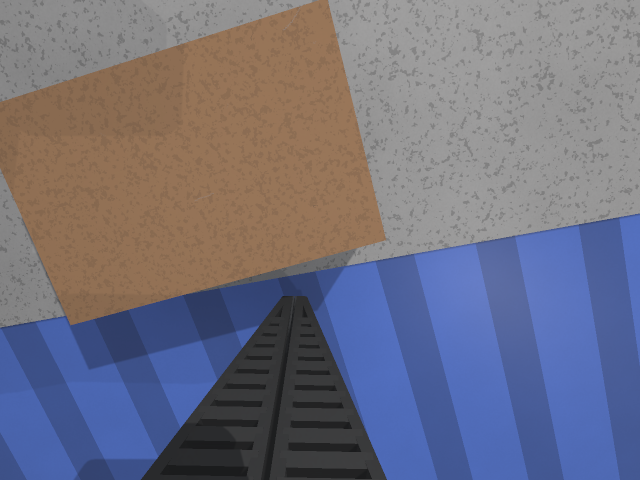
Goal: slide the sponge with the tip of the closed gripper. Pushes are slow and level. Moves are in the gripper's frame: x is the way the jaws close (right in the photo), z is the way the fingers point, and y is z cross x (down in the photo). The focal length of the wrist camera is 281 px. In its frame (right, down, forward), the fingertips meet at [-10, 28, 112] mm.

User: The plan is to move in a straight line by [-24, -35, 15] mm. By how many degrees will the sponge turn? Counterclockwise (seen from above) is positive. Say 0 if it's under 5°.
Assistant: 0

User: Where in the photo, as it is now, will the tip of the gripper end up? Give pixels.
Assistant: [233, 215]
